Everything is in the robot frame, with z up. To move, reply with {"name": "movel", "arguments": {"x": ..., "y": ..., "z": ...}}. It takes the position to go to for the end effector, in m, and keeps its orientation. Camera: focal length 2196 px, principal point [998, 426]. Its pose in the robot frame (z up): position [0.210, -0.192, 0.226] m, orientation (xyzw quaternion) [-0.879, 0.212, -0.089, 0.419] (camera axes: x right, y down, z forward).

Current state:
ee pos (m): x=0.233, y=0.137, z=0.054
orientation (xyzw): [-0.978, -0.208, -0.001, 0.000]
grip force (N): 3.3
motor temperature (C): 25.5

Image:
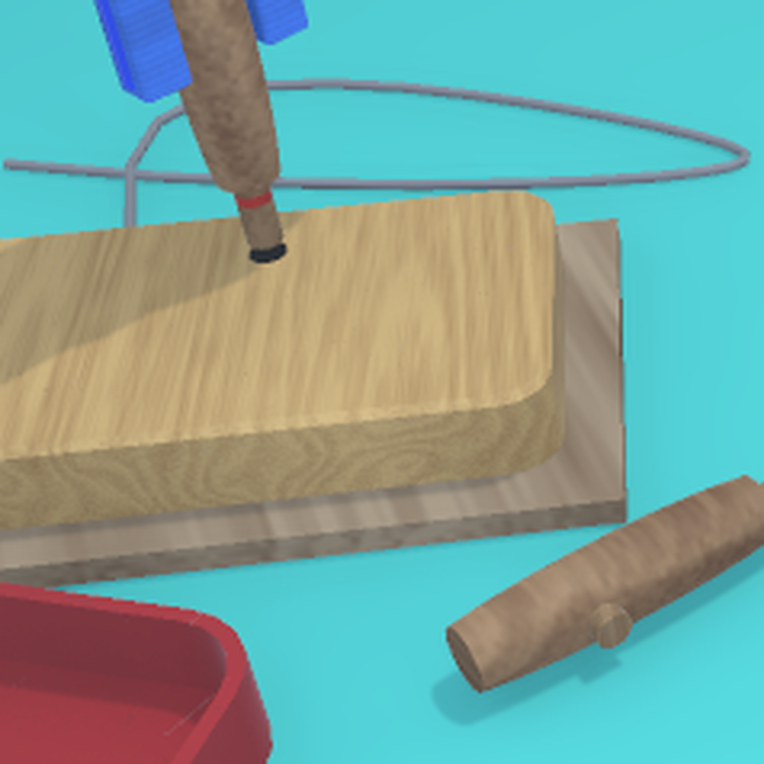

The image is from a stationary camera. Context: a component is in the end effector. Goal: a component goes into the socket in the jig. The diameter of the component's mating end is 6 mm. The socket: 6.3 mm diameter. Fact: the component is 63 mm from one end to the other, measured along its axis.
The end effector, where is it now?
x=0.233, y=0.137, z=0.054

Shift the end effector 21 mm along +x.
{"name": "movel", "arguments": {"x": 0.254, "y": 0.137, "z": 0.054}}

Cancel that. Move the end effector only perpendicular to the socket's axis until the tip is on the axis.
{"name": "movel", "arguments": {"x": 0.233, "y": 0.137, "z": 0.054}}
